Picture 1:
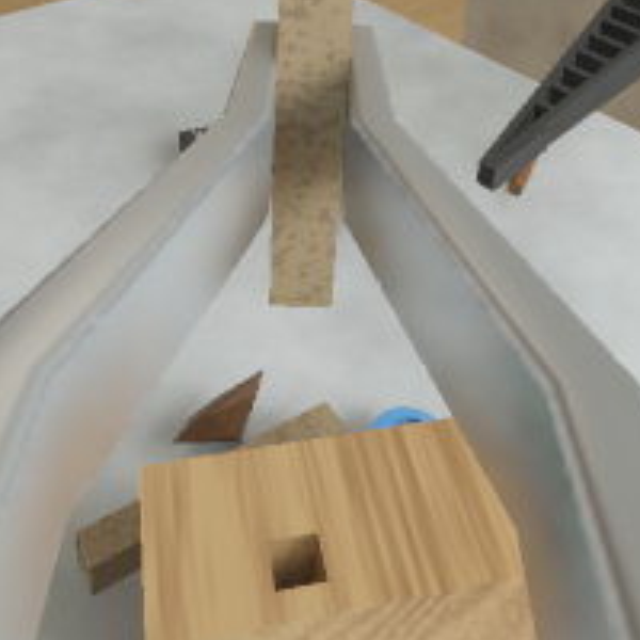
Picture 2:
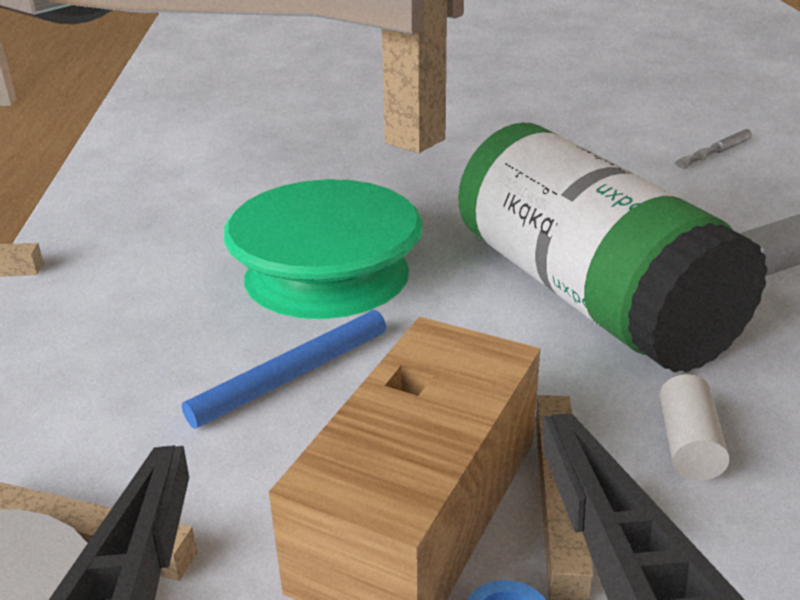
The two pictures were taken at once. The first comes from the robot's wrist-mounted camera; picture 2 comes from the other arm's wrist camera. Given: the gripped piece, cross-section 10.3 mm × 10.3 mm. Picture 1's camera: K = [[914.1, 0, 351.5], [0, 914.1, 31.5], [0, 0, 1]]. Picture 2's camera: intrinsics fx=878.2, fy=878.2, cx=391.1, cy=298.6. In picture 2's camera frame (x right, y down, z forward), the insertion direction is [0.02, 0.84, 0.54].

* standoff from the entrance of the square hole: 71 mm
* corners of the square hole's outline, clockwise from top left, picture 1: (266, 541), (317, 532), (328, 581), (275, 591)
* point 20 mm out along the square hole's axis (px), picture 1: (300, 495)
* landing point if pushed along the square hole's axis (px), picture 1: (287, 554)
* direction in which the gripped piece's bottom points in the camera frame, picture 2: [0.02, 0.84, 0.54]
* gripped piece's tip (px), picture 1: (301, 286)
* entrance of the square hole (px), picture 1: (296, 561)
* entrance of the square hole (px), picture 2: (409, 380)
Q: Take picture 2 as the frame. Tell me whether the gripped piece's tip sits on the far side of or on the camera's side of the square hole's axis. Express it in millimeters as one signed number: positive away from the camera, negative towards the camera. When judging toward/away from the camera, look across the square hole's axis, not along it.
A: 1
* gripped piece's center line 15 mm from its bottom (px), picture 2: (414, 80)
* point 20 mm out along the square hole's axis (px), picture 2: (408, 321)
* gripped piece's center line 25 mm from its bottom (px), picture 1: (307, 164)
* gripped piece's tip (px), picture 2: (415, 142)
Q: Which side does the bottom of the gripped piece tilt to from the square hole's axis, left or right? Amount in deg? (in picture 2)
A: 0°
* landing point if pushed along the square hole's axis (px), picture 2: (417, 378)
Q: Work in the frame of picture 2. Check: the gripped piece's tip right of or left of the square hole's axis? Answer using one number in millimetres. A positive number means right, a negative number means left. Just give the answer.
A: 2
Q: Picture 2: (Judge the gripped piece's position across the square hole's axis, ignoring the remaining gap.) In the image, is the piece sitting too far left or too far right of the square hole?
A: Right
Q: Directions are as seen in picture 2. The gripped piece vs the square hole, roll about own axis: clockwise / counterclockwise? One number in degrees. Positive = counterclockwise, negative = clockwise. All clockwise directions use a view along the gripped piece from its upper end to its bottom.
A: -12
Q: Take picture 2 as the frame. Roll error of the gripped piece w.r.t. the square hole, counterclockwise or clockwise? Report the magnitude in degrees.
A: 12° clockwise
